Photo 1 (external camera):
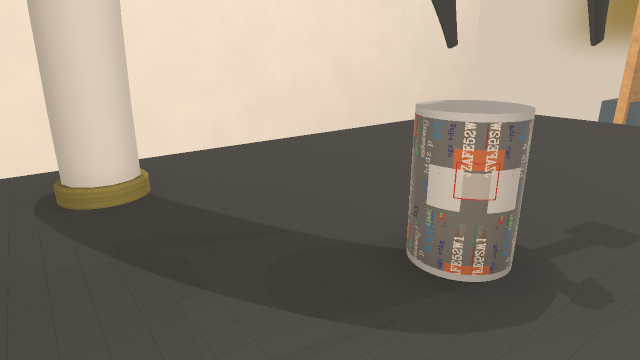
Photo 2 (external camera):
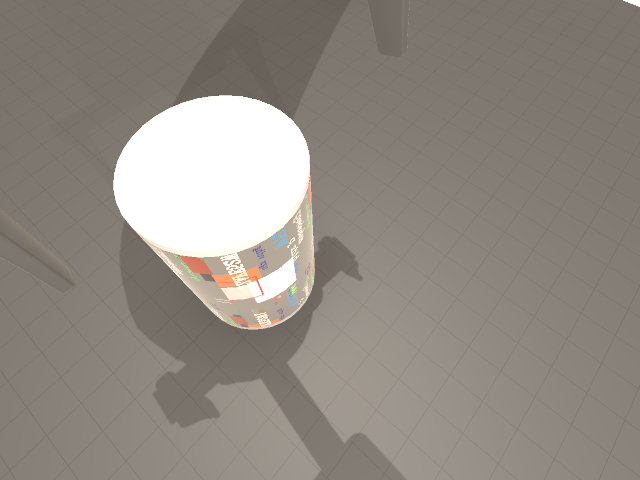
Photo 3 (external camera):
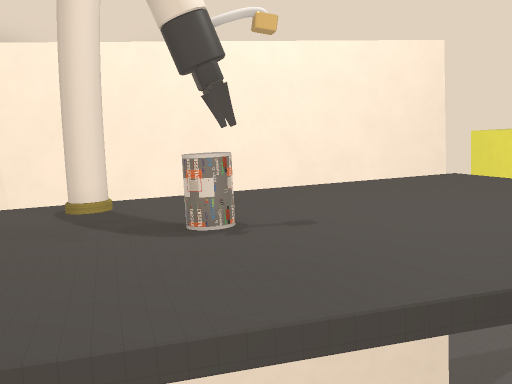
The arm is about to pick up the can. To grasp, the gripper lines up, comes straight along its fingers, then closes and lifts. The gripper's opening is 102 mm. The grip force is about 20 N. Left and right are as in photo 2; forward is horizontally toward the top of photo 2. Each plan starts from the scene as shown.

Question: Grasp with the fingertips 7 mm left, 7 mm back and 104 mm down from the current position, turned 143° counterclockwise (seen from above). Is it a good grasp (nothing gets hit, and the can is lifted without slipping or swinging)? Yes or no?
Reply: No

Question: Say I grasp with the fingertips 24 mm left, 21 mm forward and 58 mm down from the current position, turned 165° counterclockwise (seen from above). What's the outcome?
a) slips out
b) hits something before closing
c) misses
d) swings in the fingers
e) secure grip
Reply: e

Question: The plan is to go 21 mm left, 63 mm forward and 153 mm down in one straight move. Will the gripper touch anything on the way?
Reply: Yes
